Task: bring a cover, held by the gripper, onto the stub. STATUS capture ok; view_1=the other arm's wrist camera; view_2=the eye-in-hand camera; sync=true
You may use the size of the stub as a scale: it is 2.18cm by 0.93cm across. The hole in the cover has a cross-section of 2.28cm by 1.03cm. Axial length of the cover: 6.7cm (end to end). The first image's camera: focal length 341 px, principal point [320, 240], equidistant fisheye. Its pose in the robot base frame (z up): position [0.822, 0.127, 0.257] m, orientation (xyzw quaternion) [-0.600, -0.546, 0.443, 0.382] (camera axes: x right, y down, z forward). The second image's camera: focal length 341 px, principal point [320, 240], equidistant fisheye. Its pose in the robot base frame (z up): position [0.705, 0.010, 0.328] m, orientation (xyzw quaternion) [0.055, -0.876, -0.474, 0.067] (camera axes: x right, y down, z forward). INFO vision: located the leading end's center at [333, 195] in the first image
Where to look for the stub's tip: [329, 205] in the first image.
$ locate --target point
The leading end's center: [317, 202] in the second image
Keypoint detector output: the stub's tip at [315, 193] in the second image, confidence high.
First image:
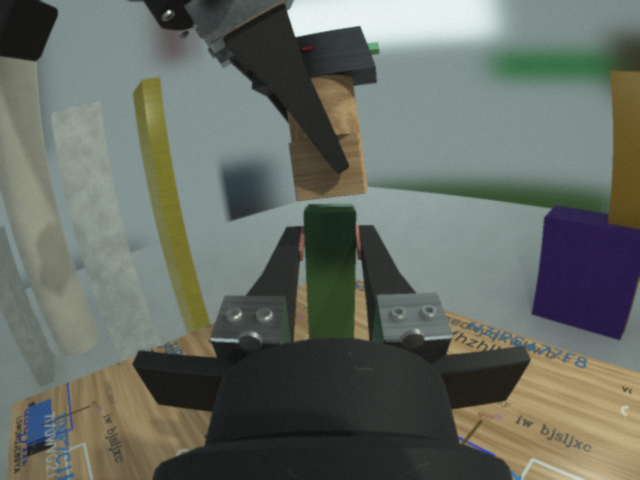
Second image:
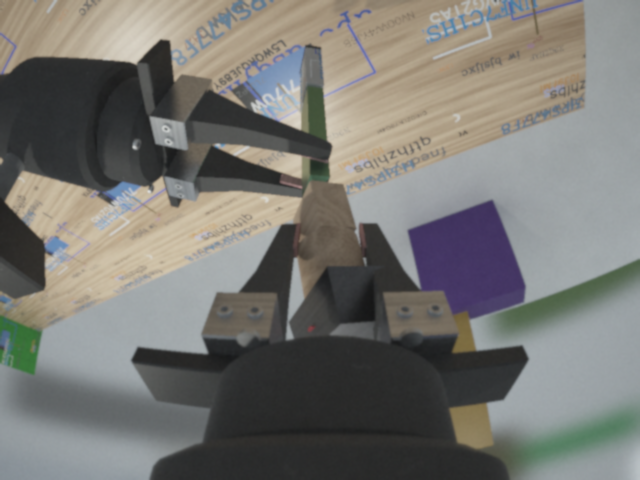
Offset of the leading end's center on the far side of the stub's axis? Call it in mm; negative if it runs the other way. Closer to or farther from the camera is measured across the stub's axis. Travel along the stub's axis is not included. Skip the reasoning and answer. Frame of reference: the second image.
1.8

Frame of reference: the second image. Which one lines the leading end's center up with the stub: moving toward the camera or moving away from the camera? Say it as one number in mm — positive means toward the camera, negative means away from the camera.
1.8

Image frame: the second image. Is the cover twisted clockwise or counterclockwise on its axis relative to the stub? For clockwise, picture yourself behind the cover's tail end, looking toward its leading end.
Clockwise

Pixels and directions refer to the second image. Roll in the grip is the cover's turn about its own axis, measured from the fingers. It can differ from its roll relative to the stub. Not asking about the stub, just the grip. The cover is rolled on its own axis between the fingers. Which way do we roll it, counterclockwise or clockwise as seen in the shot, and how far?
Counterclockwise, 21°

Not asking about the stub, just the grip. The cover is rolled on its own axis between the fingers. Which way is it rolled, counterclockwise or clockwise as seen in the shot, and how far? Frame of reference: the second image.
Clockwise, 21°

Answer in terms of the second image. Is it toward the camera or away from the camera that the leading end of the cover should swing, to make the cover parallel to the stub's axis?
Toward

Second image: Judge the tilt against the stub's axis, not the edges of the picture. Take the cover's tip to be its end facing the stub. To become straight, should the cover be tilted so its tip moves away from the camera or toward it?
It should be tilted so its tip moves toward the camera.
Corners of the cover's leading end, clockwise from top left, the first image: [295, 201], [304, 197], [368, 190], [366, 193]
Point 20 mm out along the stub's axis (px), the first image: [328, 158]
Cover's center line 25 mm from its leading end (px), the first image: [325, 136]
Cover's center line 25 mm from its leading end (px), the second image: [327, 247]
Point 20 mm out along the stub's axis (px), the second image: [317, 230]
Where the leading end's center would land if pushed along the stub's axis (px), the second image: [316, 195]
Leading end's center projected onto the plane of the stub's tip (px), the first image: [333, 204]

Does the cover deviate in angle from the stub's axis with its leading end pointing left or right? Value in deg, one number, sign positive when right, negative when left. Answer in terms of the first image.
6

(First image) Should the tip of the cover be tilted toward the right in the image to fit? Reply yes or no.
no
